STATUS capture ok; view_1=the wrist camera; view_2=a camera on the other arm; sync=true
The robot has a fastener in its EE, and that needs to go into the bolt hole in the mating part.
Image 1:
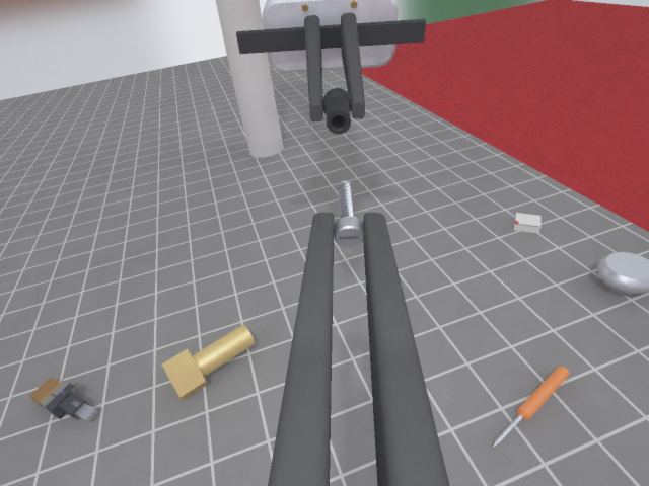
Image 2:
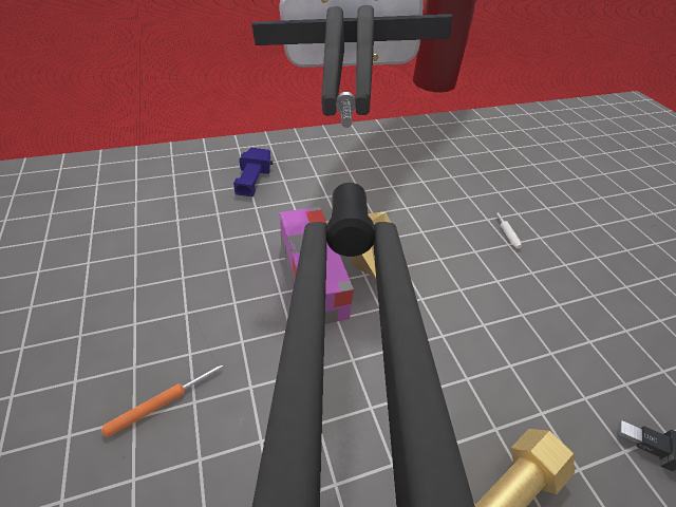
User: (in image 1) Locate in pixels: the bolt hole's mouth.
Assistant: (338,122)

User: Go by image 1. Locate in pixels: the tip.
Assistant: (344,186)

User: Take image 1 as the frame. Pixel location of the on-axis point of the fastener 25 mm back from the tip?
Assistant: (349,234)

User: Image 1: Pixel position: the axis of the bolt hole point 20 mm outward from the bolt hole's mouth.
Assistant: (340,144)

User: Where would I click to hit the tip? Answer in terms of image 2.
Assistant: (346,122)

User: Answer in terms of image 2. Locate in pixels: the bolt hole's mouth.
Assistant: (349,197)

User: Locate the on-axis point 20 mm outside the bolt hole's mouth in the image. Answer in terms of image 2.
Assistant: (348,168)

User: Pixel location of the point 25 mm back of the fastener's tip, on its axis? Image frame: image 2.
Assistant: (345,102)

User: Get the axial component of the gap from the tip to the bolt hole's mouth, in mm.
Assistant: 55 mm

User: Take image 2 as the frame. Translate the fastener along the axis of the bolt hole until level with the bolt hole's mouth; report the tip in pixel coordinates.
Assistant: (349,189)

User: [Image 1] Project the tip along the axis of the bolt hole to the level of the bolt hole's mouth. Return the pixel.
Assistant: (338,116)

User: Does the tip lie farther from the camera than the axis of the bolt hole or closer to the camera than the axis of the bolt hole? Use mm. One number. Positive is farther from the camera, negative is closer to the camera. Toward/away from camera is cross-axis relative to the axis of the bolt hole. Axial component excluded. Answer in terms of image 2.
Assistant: -3

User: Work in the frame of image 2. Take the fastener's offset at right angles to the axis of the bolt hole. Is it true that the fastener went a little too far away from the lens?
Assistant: No

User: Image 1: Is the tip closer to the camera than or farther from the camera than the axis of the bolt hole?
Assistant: Closer
